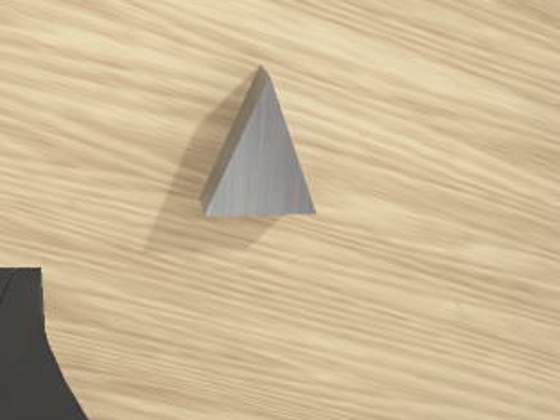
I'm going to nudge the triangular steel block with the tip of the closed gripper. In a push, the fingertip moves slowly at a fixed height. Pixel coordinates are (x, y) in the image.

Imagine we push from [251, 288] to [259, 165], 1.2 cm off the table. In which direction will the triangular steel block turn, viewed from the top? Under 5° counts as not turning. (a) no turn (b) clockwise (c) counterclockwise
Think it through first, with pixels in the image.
In the image, it goes mostly up.
The center of mass is at [258, 162]. Projected to the push's height, it's at [260, 166].
The push's line passes through the center of mass.
Pushing up, through the center of mass, slides it with almost no turn.
Answer: a
